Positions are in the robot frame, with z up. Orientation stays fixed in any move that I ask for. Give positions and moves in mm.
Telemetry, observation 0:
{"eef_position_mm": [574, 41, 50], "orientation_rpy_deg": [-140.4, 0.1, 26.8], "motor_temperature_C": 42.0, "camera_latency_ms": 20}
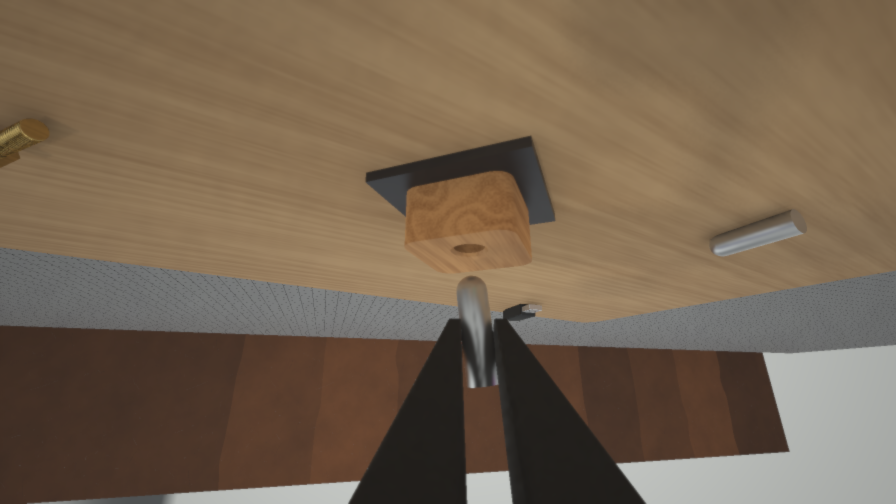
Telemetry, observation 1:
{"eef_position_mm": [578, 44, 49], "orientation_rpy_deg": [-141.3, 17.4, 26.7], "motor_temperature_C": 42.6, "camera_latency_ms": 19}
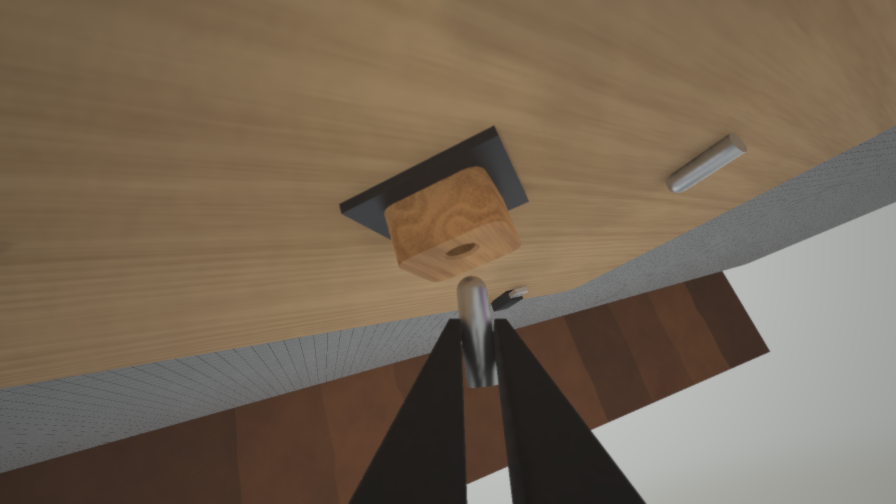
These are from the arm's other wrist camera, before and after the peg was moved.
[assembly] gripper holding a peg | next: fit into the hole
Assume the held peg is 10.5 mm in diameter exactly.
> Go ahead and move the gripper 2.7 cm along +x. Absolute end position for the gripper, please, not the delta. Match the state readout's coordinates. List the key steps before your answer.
Now at [578, 44, 49]
Move by [27, 0, 0]
x: 578 + 27 = 605
y: 44 + 0 = 44
z: 49 + 0 = 49
So: [605, 44, 49]
